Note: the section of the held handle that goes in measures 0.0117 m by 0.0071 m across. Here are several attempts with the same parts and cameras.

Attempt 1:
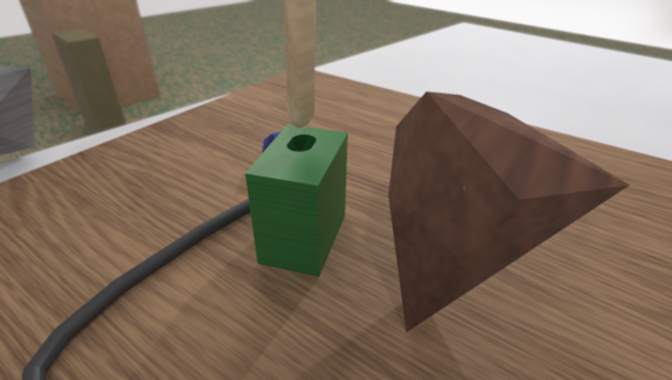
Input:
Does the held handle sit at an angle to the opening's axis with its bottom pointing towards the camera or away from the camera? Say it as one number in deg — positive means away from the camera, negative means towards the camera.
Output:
+5

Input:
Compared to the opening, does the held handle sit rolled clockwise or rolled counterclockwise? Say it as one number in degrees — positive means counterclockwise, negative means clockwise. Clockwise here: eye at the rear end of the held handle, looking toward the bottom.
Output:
-18

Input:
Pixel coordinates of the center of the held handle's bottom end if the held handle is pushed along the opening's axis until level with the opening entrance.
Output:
[302, 142]

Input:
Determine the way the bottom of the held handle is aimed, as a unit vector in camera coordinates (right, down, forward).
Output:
[-0.04, 0.77, 0.63]

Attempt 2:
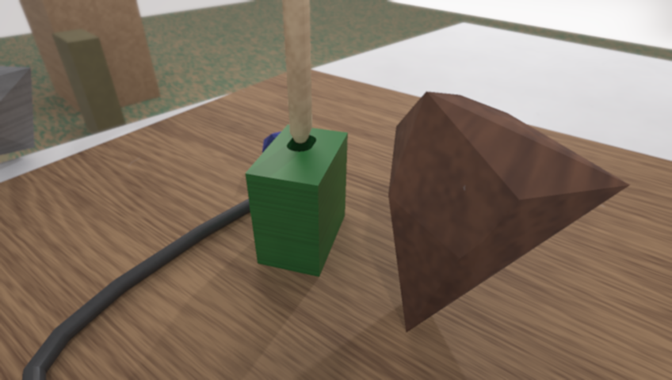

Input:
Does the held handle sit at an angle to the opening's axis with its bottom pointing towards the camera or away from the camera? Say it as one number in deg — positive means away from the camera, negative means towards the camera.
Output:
0

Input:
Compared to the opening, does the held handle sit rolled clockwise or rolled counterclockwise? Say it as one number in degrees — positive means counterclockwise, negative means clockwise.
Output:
0

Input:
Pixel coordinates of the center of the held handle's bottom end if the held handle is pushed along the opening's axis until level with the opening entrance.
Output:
[301, 142]

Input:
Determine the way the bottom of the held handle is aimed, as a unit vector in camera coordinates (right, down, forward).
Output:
[-0.01, 0.82, 0.57]

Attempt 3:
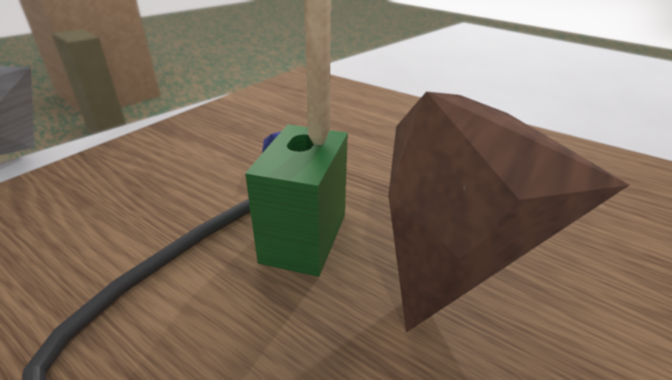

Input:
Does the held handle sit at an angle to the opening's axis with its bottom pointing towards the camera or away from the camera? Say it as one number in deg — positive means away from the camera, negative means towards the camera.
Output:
0

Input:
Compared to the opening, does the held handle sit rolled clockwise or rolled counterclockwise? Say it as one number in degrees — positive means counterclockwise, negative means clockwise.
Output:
+2

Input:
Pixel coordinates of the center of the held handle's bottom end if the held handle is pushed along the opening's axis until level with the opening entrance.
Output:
[319, 144]

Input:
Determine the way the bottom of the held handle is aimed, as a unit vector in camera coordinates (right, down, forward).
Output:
[-0.01, 0.82, 0.57]
